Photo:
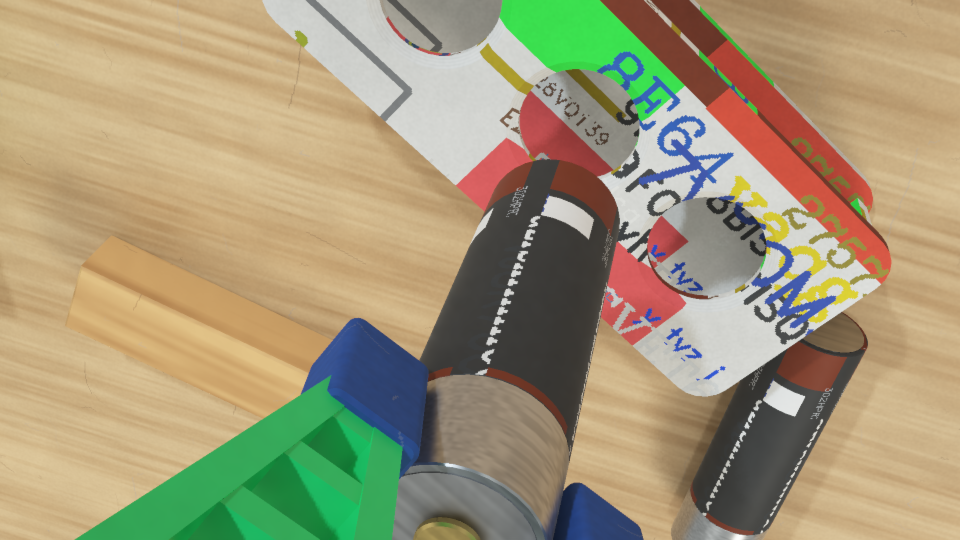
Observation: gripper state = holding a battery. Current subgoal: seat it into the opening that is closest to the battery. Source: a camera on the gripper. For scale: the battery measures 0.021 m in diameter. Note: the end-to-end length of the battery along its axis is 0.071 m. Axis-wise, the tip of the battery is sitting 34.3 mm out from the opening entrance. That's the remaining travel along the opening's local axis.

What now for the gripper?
Swing the battery's back end 2° nearer to the camera, pivoting on its tip. Then slide it straight in.
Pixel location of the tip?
(553, 217)
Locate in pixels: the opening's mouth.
(577, 130)
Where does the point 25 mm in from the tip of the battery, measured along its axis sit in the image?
(525, 304)
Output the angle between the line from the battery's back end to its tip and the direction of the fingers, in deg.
19
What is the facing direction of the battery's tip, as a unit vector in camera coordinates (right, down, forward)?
[0.21, -0.52, 0.82]
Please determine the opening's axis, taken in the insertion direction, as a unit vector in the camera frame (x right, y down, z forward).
[0.18, -0.50, 0.85]
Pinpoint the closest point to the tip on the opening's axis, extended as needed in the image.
(554, 215)
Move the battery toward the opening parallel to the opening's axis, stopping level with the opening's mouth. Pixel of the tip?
(576, 133)
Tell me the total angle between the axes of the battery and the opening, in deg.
3
